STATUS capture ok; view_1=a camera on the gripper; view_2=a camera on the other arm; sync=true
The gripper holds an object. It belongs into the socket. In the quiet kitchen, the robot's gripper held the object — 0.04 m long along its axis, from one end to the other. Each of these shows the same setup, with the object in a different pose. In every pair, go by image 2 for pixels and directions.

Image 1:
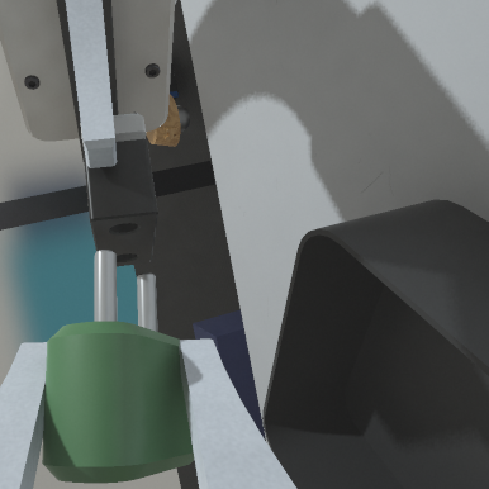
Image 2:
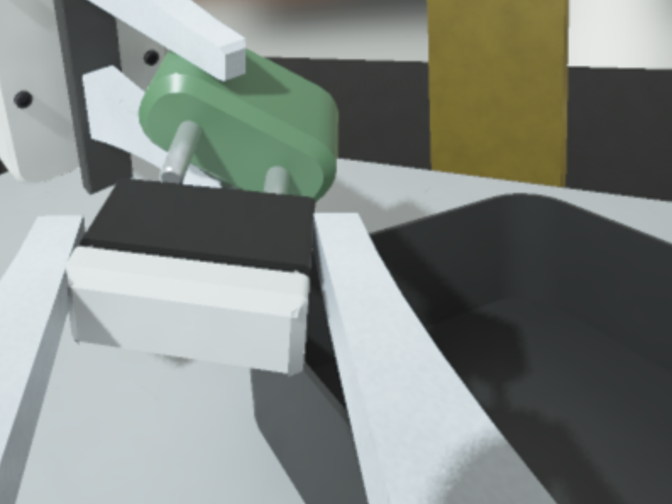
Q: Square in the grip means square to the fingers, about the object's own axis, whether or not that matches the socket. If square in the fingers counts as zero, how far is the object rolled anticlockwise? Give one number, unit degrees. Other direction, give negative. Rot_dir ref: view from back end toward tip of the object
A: 27

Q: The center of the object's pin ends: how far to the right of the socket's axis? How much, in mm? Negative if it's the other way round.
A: 0.1

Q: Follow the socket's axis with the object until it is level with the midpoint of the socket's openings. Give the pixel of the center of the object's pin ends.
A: [215, 219]

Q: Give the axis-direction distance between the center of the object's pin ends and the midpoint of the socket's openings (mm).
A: 4.4

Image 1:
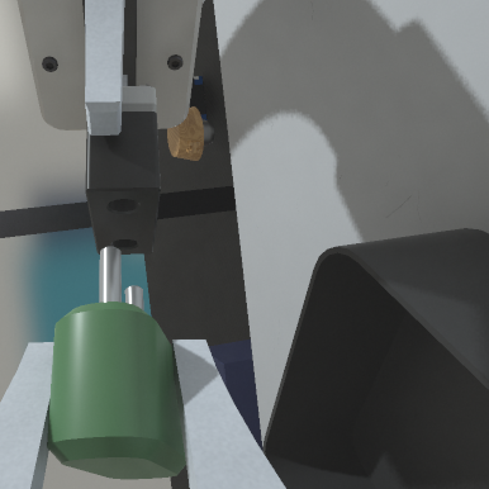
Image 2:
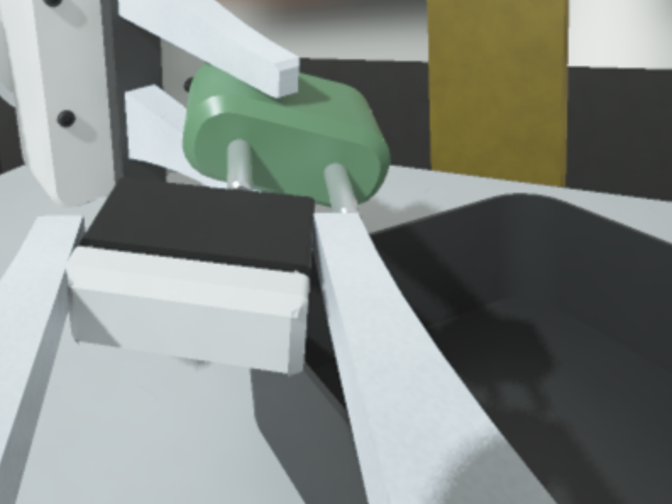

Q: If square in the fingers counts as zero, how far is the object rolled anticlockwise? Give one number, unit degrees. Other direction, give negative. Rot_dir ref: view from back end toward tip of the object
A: 15

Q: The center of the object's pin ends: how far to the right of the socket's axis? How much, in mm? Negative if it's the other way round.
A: 12.4

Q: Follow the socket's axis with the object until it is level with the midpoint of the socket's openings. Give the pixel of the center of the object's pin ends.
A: [292, 225]

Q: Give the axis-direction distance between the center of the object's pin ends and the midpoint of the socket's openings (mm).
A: 5.1

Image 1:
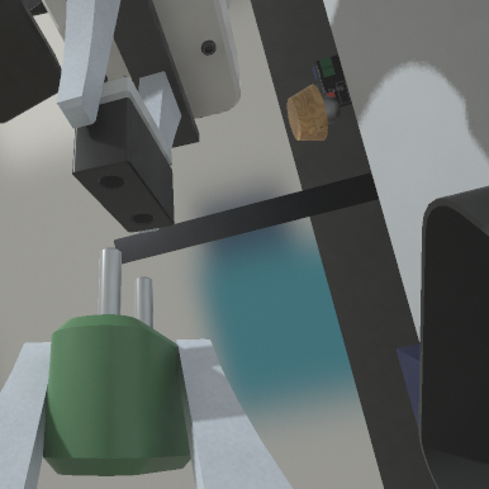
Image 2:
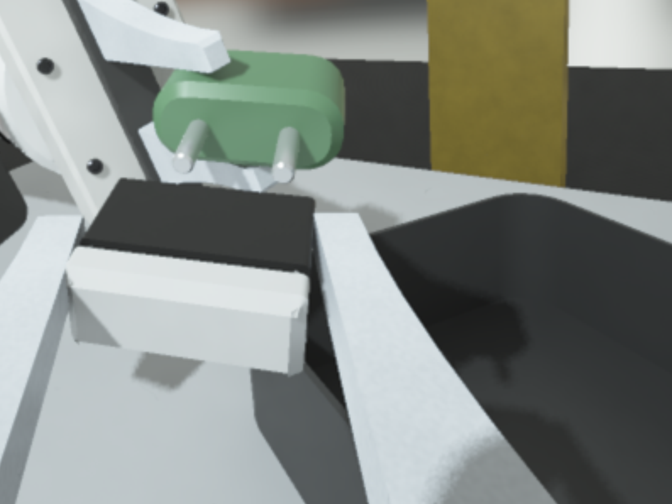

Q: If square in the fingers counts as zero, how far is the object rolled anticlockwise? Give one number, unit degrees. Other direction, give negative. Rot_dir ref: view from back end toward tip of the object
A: 22

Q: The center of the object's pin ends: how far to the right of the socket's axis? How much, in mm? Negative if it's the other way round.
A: 0.2

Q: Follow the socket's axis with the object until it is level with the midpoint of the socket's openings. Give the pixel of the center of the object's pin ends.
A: [215, 219]

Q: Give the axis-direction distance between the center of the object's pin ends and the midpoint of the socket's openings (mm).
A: 15.6

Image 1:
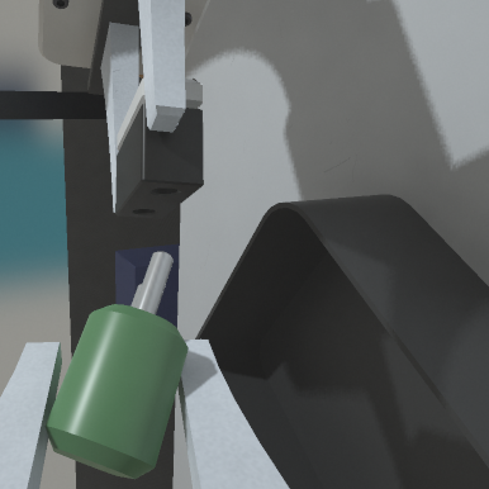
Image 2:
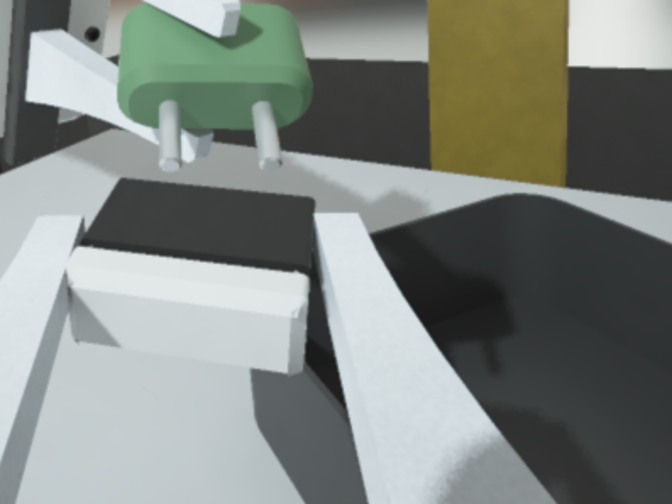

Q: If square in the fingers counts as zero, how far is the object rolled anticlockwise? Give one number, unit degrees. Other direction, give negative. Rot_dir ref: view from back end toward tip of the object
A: -9

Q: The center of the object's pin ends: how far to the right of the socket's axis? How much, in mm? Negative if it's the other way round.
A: -1.9

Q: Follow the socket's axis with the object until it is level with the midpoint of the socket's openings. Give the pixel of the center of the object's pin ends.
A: [203, 217]

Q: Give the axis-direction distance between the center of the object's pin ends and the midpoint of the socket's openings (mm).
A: 16.4

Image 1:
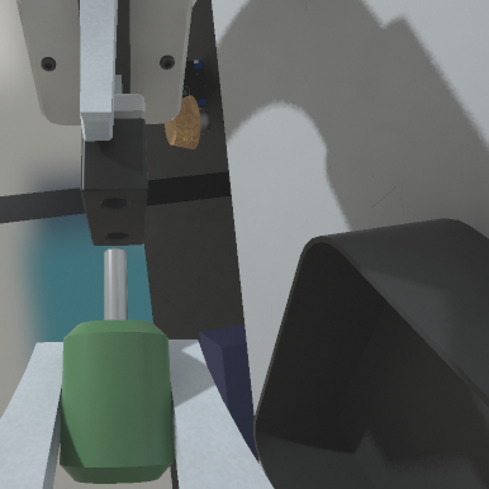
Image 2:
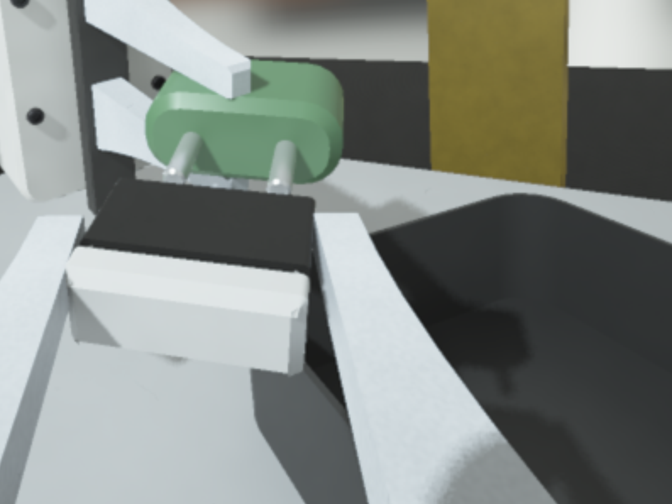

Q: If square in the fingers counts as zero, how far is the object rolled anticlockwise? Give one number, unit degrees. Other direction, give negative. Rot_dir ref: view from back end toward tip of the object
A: 0

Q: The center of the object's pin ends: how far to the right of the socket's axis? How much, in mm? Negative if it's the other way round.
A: 0.0

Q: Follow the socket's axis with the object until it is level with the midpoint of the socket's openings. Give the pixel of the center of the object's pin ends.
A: [214, 219]

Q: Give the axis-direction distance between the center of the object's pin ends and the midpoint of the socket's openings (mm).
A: 10.0
